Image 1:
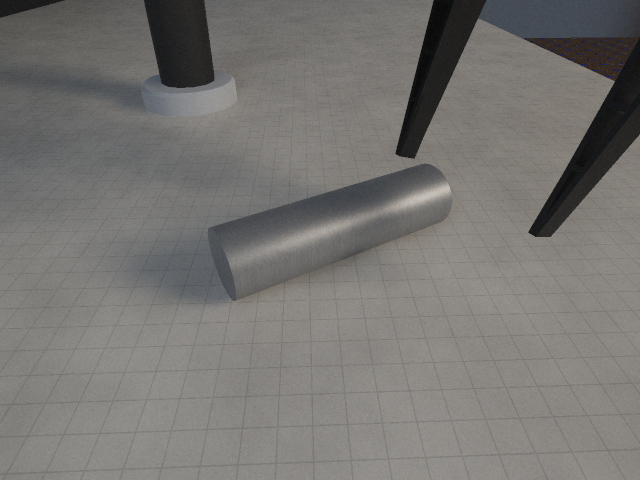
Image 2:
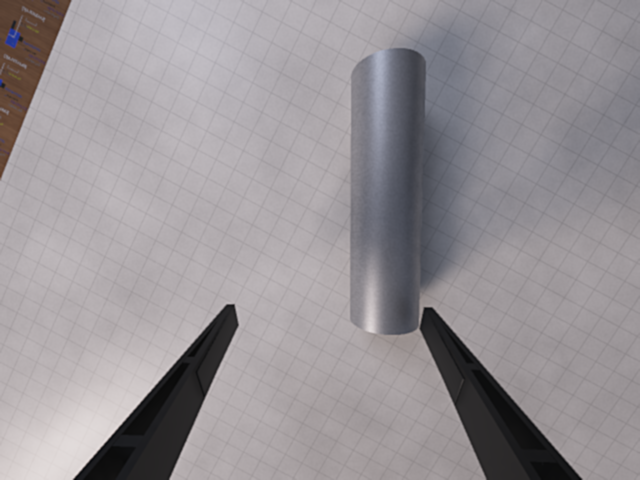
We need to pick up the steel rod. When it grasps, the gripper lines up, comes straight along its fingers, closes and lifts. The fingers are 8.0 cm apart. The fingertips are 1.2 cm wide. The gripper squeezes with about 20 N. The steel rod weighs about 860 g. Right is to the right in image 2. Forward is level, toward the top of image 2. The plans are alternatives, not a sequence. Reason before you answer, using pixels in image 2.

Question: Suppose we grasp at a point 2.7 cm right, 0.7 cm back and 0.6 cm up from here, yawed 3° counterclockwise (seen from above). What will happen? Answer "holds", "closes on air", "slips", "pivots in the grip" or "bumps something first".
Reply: Open fingertips: (295, 343) and (494, 335)
Their height above the table: 4.3 cm
Way in: clear.
Between the pads: nothing. They close 0.7 cm short of it.
Answer: closes on air

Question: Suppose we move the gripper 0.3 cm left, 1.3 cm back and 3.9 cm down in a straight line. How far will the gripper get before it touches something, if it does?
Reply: Path of the gripper's tip: (327, 316) to (322, 312)
Height above the table: 3.6 cm to -0.2 cm
After 0.6 cm, a finger hits the steel rod at (414, 326).
Answer: About 0.6 cm

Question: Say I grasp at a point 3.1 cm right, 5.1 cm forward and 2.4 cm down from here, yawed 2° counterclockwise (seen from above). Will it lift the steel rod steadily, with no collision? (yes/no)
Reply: Open fingertips: (310, 204) and (467, 199)
Their height above the table: 1.3 cm
Way in: clear.
The fingers overlap it by 2.5 cm from their tips.
Width at the pads: 3.3 cm
Once gripped, the pads press on it head-on.
Weight: about 860 g
Center of mass: (384, 201)
The pads can hold that.
Answer: yes

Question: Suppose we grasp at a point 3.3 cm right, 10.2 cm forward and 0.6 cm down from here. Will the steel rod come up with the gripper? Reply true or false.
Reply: Open fingertips: (312, 78) and (504, 74)
Their height above the table: 3.1 cm
Way in: clear.
The fingers overlap it by 0.6 cm from their tips.
They meet a corner or a slope.
That's too steep for friction to hold.
Answer: false
